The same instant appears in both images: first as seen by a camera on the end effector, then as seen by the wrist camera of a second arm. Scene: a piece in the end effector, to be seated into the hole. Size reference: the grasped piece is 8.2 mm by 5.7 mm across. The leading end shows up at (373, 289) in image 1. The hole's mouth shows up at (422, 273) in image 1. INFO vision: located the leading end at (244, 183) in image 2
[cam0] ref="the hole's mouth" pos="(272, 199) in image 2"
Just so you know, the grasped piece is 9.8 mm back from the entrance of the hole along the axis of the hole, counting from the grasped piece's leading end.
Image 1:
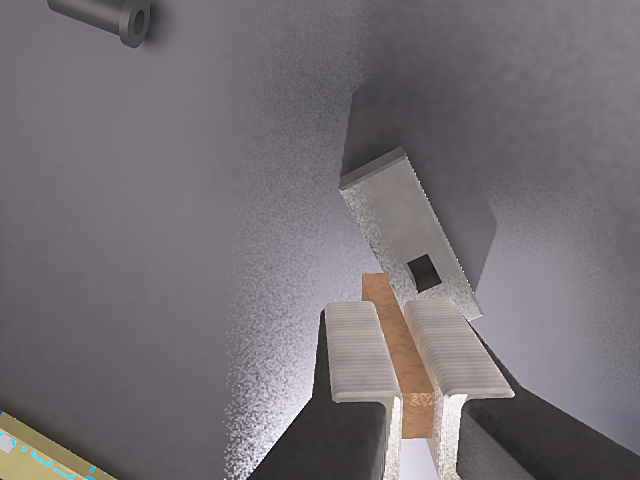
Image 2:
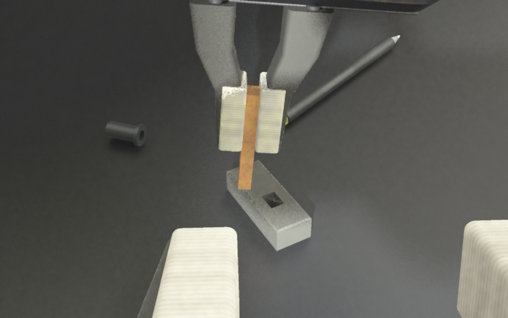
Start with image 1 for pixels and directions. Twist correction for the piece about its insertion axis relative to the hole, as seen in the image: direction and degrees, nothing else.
counterclockwise 28°
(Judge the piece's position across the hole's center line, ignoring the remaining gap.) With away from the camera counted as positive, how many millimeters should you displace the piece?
3 mm
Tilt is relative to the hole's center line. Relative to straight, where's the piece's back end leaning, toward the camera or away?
It's leaning toward the camera.
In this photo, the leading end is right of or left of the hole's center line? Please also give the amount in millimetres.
left, 13 mm
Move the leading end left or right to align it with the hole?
right
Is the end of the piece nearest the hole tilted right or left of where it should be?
left
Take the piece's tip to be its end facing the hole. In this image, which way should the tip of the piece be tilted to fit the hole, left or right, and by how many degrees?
Right, 6 degrees
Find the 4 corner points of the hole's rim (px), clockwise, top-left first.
(402, 264), (427, 253), (442, 282), (418, 293)
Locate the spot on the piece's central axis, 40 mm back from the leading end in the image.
(404, 385)
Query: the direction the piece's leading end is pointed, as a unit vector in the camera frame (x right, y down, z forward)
[-0.02, -0.32, 0.95]
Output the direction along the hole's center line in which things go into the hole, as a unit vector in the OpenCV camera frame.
[0.08, -0.38, 0.92]
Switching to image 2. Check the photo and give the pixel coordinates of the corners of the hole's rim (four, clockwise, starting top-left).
(261, 196), (273, 191), (284, 203), (271, 208)
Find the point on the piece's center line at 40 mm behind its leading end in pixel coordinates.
(251, 107)
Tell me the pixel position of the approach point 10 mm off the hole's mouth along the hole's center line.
(272, 183)
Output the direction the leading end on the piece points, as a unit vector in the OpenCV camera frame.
[-0.08, 0.82, 0.57]
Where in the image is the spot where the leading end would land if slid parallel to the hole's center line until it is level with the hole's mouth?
(244, 200)
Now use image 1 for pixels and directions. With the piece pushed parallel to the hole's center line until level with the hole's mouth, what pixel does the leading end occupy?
(372, 272)
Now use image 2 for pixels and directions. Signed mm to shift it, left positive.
-13 mm
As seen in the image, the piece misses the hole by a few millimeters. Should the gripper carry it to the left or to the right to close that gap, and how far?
To the right, 13 mm
